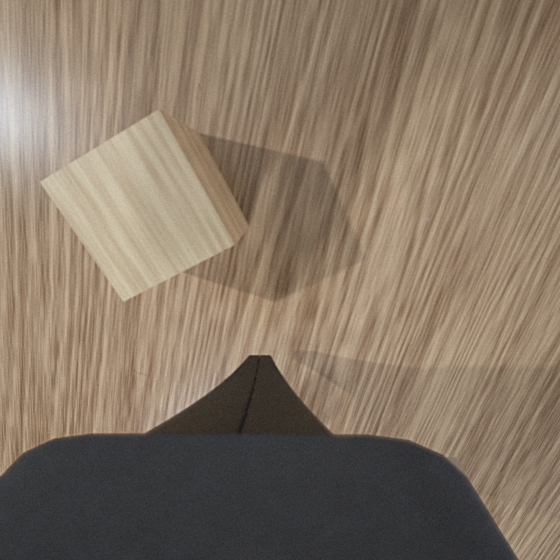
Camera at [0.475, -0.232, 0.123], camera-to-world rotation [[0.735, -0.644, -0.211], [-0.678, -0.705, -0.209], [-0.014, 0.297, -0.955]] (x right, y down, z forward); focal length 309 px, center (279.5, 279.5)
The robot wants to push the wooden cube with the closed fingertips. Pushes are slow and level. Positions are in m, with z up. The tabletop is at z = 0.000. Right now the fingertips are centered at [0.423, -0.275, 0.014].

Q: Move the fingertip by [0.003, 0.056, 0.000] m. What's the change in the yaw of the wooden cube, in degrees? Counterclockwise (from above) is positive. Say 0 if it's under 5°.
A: -27

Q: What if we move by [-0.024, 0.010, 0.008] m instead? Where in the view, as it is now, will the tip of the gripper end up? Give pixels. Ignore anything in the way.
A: [196, 388]
